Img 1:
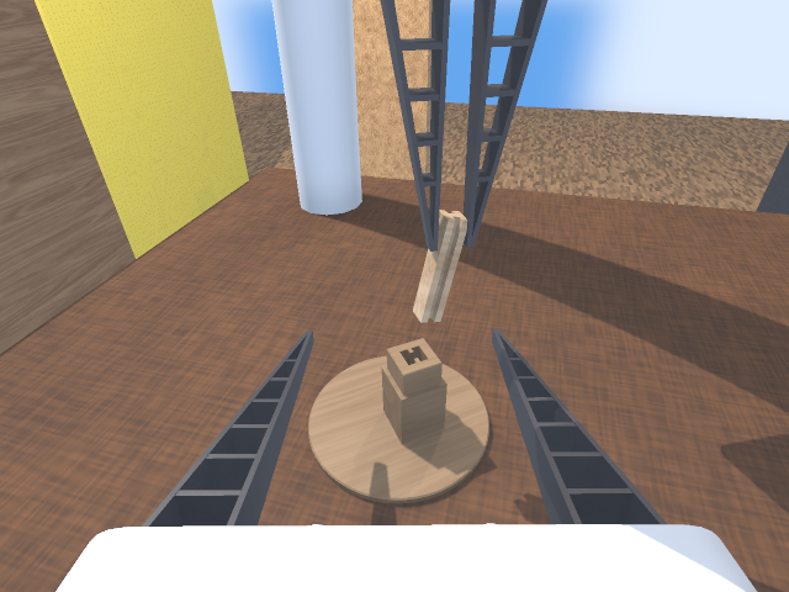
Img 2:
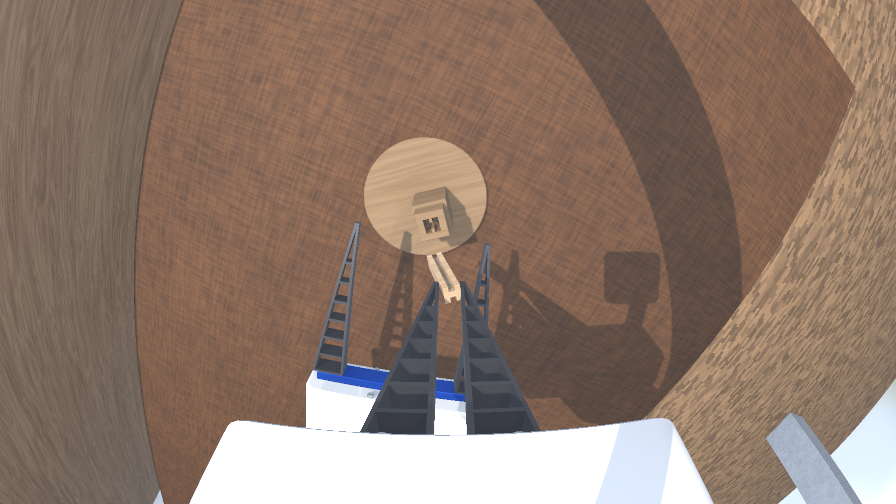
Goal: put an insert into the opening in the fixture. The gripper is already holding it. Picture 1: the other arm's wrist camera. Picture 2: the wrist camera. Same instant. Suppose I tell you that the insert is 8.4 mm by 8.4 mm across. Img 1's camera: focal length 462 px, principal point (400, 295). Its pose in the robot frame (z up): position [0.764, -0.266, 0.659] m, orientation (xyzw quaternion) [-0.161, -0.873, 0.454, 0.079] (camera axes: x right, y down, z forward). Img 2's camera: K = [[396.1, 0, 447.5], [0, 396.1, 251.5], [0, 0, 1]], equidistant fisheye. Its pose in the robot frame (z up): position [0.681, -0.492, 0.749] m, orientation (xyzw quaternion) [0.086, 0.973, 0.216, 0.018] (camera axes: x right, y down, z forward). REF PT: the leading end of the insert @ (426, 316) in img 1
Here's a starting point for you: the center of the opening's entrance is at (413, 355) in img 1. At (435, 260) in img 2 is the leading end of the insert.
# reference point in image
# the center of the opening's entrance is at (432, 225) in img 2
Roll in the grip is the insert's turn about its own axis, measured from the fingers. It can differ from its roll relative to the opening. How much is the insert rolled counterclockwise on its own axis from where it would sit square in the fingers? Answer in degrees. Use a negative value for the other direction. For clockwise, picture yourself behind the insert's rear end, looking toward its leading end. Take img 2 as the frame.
10
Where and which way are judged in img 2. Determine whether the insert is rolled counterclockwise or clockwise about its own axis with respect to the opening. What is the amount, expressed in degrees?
Clockwise, 3°
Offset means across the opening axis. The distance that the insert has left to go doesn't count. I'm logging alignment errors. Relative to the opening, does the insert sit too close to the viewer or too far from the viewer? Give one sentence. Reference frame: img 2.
It sits too far from the viewer.
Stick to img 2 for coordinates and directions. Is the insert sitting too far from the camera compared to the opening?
Yes
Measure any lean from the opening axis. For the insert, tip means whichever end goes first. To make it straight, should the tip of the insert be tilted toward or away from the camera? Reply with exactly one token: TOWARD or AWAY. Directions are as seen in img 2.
TOWARD
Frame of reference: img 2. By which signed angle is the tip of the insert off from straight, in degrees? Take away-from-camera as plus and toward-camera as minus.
+5°
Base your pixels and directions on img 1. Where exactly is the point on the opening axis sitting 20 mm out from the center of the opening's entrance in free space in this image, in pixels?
(414, 319)
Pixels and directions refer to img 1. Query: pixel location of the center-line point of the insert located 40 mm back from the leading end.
(452, 220)
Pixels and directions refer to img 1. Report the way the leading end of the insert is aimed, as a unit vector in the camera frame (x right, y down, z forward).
[-0.20, 0.85, 0.48]
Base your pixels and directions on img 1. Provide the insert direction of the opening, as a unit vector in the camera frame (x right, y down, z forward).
[0.01, 0.82, 0.58]
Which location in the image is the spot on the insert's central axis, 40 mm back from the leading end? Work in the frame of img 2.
(451, 292)
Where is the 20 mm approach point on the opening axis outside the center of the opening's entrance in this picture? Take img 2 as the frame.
(430, 238)
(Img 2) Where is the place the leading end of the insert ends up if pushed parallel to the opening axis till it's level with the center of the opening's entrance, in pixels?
(436, 240)
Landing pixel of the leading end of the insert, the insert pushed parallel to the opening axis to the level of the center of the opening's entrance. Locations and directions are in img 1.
(424, 370)
